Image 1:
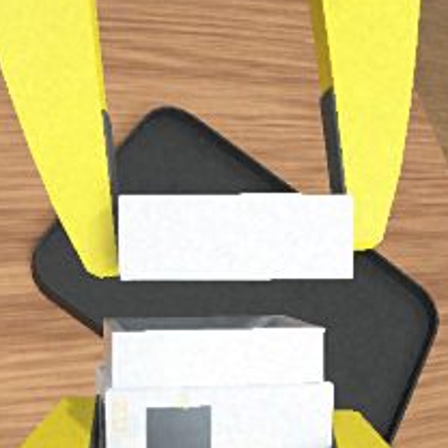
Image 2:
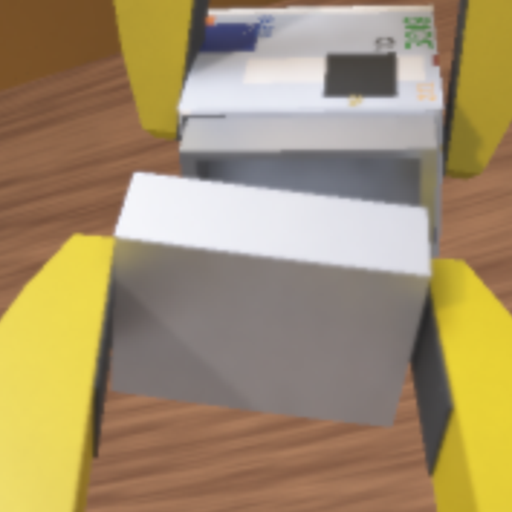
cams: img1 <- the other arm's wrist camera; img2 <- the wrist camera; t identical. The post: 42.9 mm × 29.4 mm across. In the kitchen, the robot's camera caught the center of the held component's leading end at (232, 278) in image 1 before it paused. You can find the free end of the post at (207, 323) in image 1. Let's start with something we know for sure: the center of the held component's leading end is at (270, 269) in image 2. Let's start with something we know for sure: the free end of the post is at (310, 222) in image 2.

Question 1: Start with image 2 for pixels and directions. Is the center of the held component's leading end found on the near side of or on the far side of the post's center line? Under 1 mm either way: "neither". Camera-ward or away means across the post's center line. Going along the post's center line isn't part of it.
far side
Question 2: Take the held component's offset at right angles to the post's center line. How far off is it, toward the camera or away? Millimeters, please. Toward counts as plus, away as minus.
-3.8 mm
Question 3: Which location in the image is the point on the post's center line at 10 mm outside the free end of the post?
(307, 257)
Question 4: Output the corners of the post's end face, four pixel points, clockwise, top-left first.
(178, 151), (436, 148), (433, 289), (195, 288)
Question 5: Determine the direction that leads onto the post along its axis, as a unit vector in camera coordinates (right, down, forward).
[0.13, -0.49, 0.86]
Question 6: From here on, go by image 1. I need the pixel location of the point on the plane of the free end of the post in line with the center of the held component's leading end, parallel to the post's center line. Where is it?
(232, 321)
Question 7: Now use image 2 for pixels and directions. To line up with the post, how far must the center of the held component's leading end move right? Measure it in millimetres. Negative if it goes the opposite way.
5.8
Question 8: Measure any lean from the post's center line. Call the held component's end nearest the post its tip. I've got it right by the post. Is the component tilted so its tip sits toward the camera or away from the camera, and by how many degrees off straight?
Tip toward the camera, 2°
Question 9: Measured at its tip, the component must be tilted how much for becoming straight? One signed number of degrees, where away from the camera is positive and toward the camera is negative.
+2°
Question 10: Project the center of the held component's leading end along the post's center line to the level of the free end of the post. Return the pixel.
(275, 236)
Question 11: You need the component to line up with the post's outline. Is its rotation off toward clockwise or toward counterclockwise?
It's off toward clockwise.
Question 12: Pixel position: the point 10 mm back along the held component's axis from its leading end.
(265, 309)
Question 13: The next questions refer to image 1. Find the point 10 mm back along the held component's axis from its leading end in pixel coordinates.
(232, 233)
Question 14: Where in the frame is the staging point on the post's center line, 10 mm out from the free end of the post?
(207, 276)
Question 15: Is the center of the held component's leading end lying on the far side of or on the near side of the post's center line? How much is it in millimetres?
4.2 mm to the far side
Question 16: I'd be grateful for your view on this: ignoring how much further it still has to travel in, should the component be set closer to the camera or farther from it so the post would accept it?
closer
